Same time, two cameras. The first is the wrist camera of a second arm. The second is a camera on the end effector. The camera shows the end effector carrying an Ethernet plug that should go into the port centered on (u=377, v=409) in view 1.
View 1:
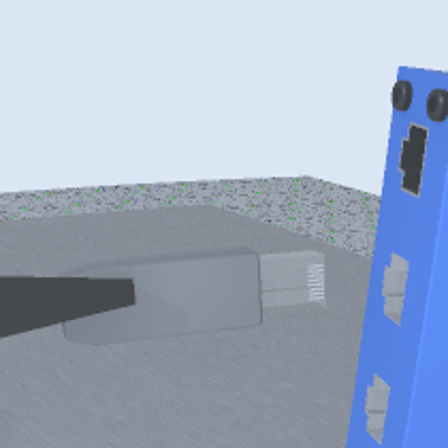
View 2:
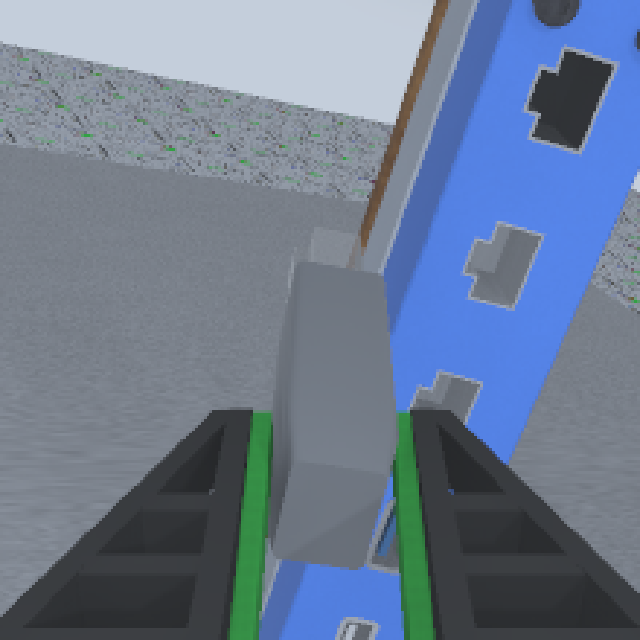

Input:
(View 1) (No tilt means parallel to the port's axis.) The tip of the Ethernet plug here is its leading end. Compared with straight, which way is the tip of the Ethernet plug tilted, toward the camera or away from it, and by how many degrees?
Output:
Toward the camera, 3°
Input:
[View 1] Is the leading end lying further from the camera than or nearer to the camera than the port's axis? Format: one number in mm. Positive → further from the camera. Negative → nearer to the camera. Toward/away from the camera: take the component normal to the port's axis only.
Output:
18.0
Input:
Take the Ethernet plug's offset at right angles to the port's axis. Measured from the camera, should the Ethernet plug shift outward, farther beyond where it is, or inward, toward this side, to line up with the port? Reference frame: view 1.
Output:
Inward
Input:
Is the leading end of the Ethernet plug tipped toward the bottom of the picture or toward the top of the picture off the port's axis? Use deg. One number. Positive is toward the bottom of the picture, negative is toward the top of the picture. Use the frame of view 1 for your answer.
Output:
-6
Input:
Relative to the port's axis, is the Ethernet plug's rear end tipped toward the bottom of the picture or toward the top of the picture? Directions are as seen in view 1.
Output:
Down
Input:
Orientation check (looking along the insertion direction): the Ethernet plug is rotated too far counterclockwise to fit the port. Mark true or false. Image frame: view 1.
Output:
True
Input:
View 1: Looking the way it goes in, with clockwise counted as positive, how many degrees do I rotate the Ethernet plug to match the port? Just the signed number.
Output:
+6
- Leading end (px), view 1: [321, 278]
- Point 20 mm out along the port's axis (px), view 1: [283, 411]
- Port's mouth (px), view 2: [447, 410]
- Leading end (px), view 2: [329, 266]
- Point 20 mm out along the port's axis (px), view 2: [467, 475]
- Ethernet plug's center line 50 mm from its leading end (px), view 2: [329, 481]
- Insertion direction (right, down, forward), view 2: [-0.05, -0.47, 0.88]
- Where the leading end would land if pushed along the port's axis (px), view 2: [328, 254]
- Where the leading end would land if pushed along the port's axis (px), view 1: [343, 279]
